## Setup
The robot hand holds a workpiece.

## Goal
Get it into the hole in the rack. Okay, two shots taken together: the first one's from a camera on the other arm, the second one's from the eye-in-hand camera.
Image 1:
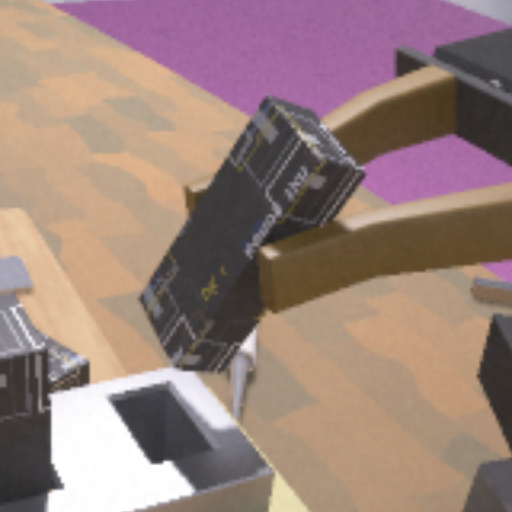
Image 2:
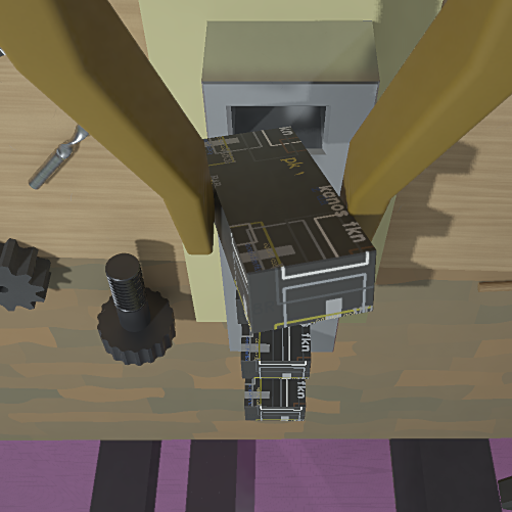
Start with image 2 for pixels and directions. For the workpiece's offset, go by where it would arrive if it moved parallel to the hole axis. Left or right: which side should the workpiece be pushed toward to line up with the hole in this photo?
right
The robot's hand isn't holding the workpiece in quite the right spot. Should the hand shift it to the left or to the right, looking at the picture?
It should shift it to the right.
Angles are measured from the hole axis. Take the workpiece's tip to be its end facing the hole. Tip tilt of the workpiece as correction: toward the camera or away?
As correction, the tip should be tilted 21° toward the camera.
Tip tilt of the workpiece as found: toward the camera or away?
As found, the tip is tilted 21° away from the camera.
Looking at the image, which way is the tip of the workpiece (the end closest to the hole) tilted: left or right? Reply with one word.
left
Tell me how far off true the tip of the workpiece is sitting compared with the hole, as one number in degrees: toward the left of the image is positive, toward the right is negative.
13°
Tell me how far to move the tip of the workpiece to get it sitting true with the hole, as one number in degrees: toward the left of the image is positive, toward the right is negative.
-13°
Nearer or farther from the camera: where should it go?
farther
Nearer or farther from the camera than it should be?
nearer
